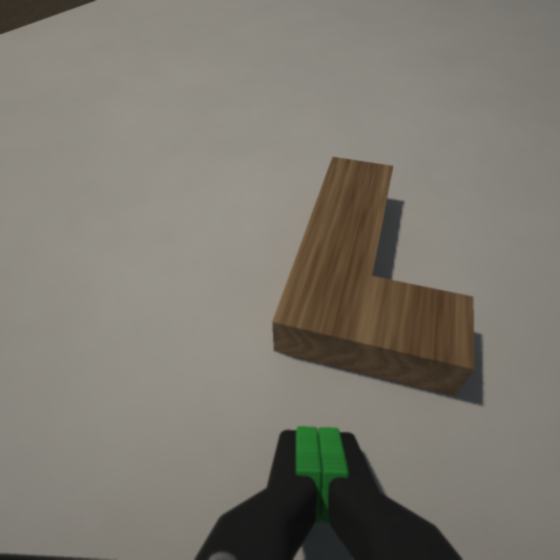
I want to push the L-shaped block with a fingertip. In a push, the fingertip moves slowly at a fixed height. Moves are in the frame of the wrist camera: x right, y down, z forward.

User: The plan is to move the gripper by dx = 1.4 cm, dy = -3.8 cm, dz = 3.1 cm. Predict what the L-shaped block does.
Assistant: It slides along with almost no turn.

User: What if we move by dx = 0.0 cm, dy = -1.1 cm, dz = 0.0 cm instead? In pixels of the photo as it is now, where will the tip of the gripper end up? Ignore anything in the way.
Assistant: [317, 411]

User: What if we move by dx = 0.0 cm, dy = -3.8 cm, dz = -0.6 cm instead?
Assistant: [318, 322]

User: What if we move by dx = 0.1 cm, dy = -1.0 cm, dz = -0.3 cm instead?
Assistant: [320, 418]
